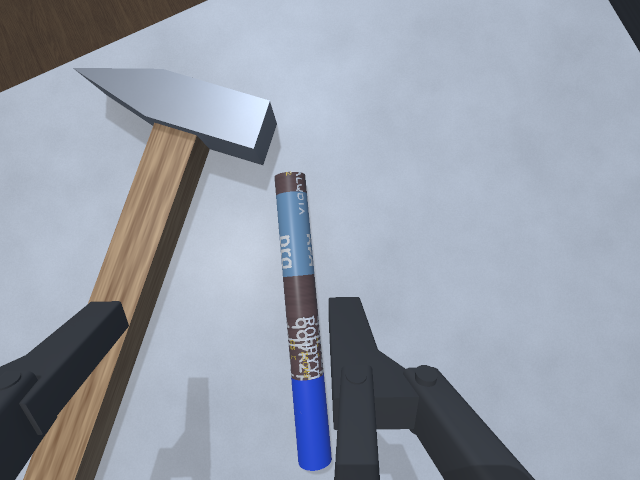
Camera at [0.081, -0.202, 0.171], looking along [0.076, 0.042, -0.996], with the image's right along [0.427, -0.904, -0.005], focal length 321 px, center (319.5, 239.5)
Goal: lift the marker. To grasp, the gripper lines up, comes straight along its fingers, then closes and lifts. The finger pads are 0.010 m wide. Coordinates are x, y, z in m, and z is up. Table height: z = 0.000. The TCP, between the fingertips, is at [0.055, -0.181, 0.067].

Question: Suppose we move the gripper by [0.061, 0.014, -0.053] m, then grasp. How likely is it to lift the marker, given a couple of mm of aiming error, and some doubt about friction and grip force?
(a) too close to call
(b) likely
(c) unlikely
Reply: a
